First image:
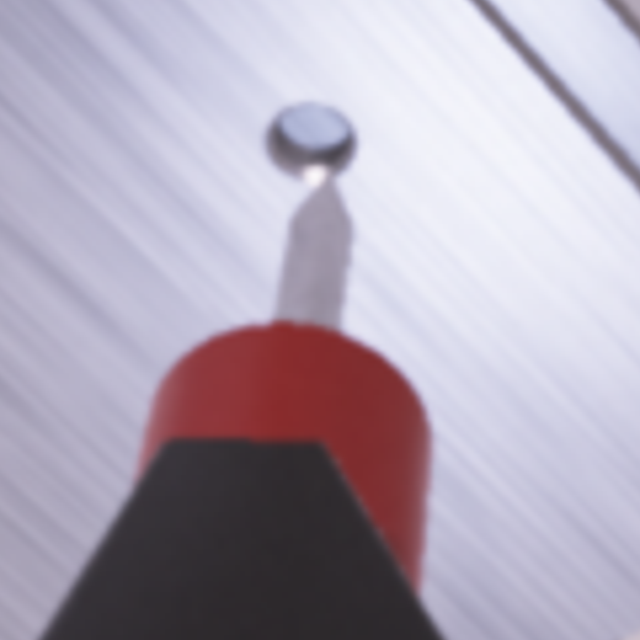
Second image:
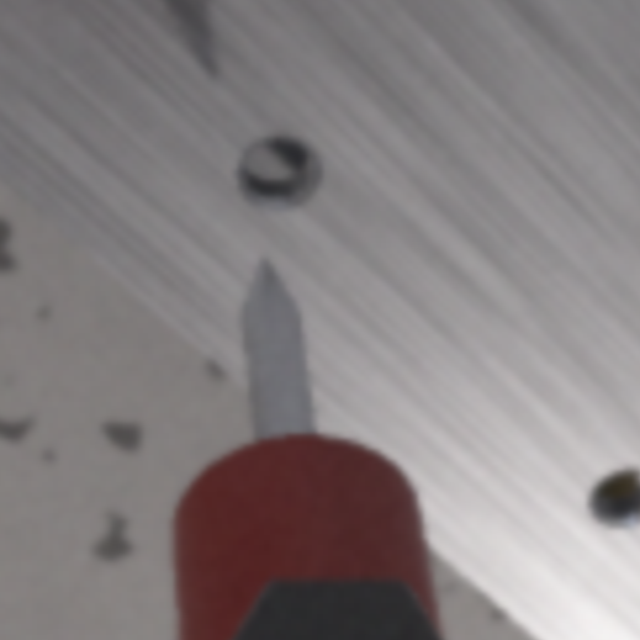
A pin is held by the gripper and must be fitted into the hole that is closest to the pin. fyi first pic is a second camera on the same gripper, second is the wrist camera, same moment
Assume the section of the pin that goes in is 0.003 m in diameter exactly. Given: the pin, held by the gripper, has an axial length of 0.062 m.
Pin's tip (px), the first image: [329, 175]
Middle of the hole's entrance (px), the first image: [311, 143]
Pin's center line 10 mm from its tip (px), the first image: [311, 298]
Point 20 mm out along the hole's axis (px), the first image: [269, 412]
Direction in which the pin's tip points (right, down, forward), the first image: [0.10, -0.64, 0.76]
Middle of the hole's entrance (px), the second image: [279, 173]
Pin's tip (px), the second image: [263, 260]
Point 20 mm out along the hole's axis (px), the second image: [314, 400]
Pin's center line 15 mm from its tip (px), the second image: [287, 453]
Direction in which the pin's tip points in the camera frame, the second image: [-0.10, -0.73, 0.67]
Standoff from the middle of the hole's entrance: 5 mm
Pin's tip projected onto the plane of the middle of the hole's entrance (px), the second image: [256, 206]
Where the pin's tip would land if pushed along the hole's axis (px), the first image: [338, 111]
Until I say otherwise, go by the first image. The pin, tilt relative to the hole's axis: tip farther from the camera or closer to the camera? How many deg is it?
4° farther
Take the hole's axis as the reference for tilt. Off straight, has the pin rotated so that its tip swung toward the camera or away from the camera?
Away from the camera
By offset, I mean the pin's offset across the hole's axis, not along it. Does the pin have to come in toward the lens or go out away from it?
out
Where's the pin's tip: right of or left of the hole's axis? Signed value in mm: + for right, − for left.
+1
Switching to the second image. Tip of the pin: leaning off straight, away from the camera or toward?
Toward
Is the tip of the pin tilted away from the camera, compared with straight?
No
